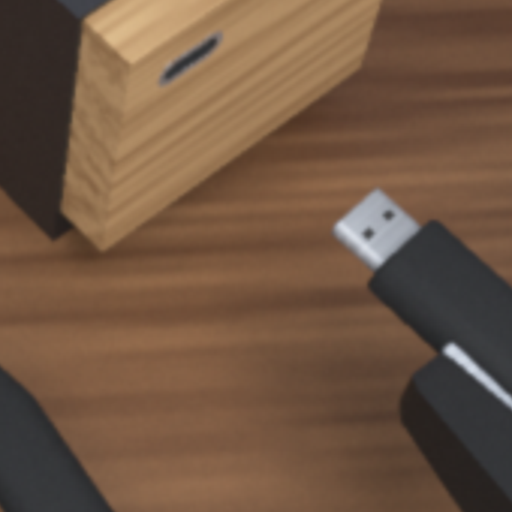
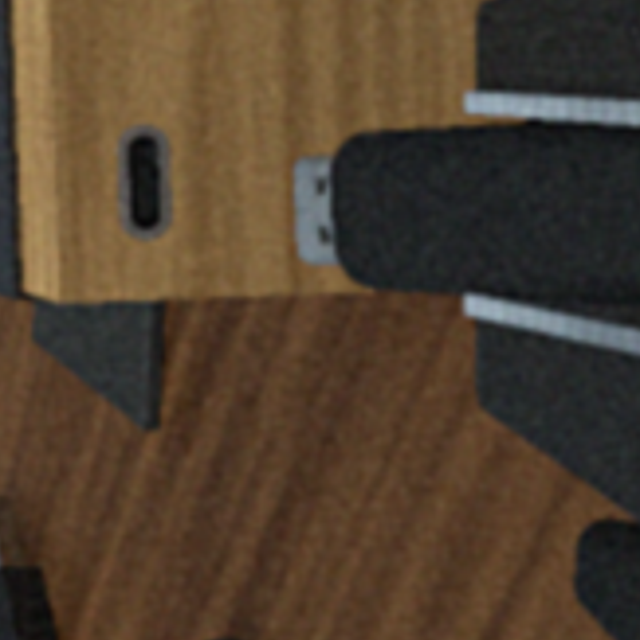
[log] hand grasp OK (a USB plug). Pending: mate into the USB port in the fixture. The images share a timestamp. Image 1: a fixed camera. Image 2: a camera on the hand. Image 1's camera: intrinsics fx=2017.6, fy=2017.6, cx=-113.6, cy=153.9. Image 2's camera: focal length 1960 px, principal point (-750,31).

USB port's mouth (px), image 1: (190,58)
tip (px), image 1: (353,209)
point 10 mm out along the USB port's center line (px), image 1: (248,112)
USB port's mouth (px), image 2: (144,182)
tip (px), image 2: (308,209)
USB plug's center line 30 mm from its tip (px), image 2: (633,211)
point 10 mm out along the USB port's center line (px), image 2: (198,191)
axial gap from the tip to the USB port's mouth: 0.0273 m
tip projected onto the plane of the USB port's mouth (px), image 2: (144,182)
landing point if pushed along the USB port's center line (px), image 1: (190,58)

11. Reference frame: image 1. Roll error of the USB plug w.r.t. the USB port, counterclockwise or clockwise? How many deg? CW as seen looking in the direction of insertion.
clockwise, 2°

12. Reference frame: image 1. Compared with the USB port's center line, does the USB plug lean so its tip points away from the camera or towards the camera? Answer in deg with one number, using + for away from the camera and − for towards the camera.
-9

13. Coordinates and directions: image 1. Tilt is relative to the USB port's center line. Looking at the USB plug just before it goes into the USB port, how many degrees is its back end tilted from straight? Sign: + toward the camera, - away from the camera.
-9°
